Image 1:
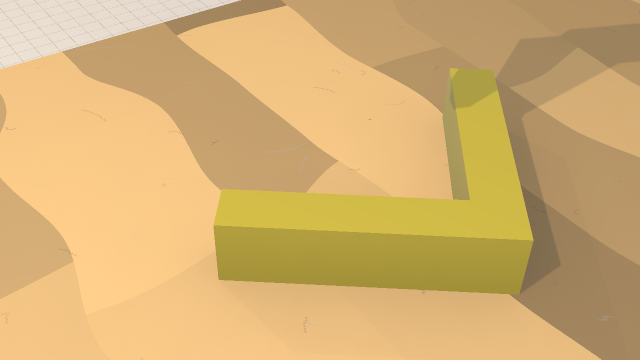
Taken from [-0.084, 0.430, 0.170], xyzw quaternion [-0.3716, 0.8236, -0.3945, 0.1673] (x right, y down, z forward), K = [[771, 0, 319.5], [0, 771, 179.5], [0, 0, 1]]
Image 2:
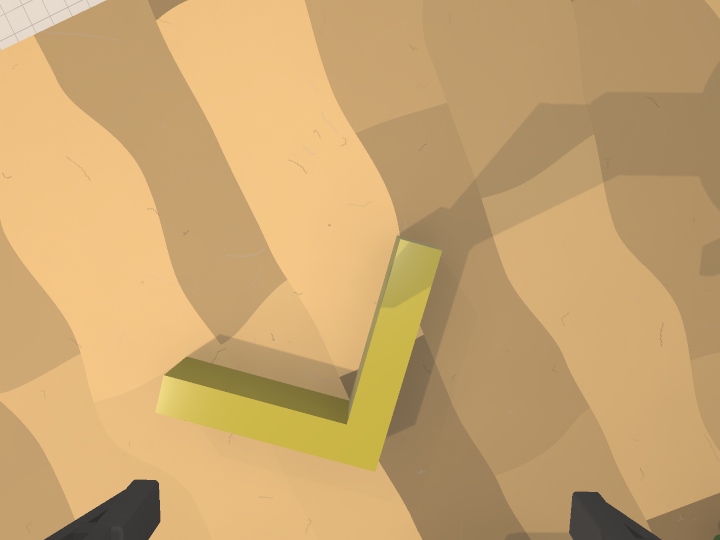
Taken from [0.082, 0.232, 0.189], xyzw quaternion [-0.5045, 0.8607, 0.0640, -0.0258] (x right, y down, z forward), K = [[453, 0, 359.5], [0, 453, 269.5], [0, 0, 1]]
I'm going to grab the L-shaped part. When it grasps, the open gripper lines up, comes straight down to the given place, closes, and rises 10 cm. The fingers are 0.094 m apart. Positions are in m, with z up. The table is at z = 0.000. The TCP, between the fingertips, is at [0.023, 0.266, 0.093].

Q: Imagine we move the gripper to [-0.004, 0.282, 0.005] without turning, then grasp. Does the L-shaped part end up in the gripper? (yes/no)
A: no

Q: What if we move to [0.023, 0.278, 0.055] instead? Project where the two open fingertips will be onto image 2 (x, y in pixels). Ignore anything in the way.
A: [183, 440] and [481, 448]

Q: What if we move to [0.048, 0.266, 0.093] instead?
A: [99, 409] and [519, 419]

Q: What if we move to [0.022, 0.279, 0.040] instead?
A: [200, 420] and [469, 427]

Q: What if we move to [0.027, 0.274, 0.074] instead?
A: [162, 455] and [506, 464]

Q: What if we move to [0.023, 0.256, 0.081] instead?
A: [215, 453] and [585, 462]

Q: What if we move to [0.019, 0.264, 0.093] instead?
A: [177, 511] and [585, 523]

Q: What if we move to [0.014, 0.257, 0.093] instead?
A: [213, 513] and [622, 525]
